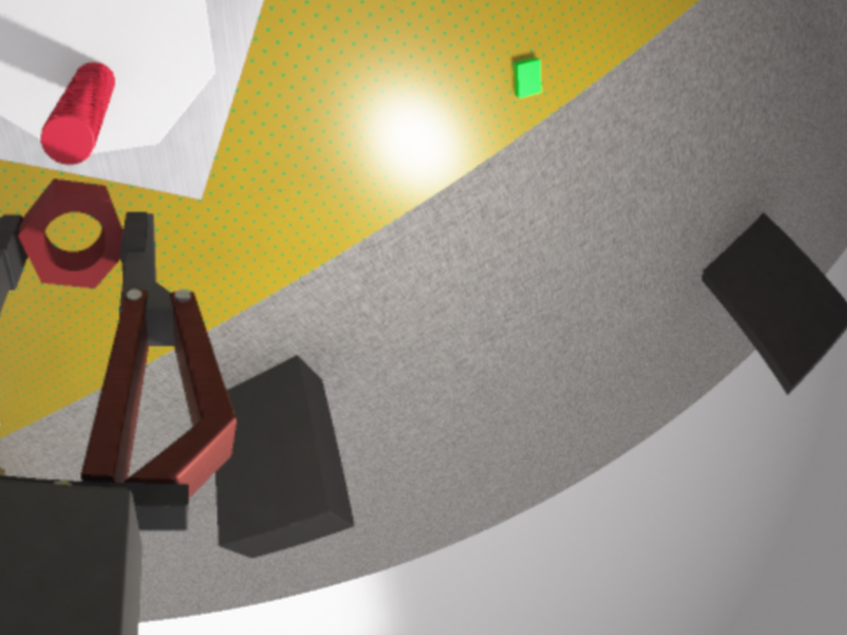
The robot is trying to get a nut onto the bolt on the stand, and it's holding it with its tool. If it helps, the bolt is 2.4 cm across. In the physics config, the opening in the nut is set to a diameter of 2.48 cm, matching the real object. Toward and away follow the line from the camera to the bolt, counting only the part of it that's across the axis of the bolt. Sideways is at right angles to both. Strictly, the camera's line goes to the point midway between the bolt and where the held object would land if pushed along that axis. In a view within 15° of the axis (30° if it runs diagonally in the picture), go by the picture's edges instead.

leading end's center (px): (73, 224)
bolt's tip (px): (67, 141)
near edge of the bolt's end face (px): (75, 118)
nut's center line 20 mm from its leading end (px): (74, 242)
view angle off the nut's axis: 20°
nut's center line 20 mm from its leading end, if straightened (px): (64, 252)
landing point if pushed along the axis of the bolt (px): (76, 211)

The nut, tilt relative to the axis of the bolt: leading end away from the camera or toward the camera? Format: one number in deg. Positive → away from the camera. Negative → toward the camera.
17

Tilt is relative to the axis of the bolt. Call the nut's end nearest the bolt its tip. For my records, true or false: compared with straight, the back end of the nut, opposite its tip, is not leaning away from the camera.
True

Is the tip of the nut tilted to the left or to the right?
The tip is tilted to the left.

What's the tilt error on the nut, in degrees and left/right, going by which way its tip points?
6° left

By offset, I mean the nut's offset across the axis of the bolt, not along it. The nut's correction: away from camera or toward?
Toward the camera.

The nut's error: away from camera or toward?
Away from the camera.
